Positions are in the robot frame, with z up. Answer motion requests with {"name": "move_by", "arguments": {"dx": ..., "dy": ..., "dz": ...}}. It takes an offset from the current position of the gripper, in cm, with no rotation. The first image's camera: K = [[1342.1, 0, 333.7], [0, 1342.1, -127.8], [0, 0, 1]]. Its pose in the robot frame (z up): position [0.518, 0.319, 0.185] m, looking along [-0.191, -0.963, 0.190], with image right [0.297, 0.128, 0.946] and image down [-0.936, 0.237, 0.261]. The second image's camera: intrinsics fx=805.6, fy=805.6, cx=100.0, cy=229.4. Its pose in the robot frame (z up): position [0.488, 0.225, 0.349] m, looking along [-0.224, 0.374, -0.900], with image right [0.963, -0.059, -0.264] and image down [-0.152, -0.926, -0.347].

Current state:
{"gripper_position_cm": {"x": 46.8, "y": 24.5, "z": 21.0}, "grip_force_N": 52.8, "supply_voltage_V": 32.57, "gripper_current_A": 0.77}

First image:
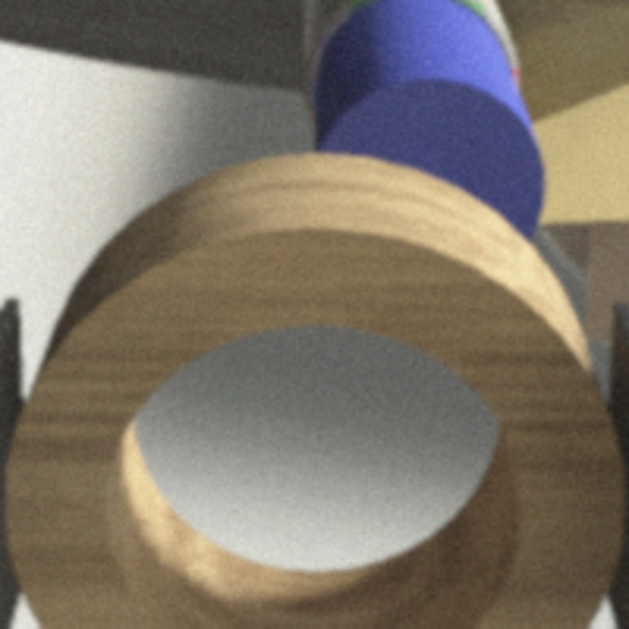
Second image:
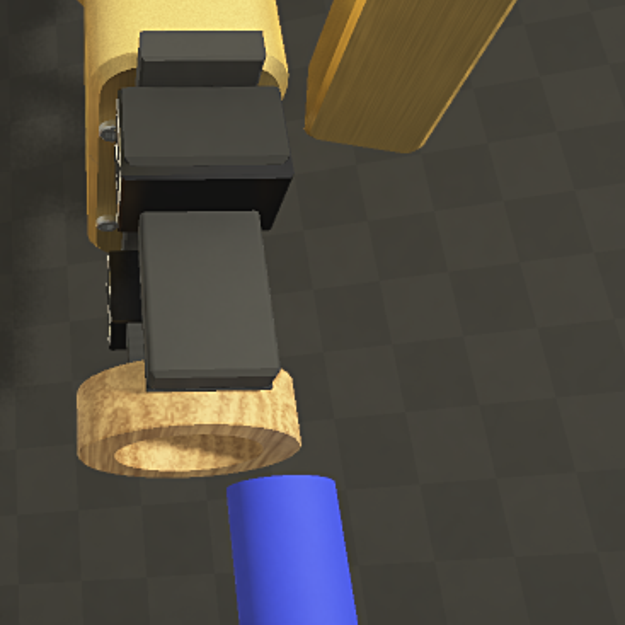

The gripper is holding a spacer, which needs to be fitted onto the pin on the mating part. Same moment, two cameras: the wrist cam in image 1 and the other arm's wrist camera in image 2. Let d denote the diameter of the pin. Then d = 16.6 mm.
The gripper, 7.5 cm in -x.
{"name": "move_by", "arguments": {"dx": -7.5, "dy": 0.0, "dz": 0.0}}
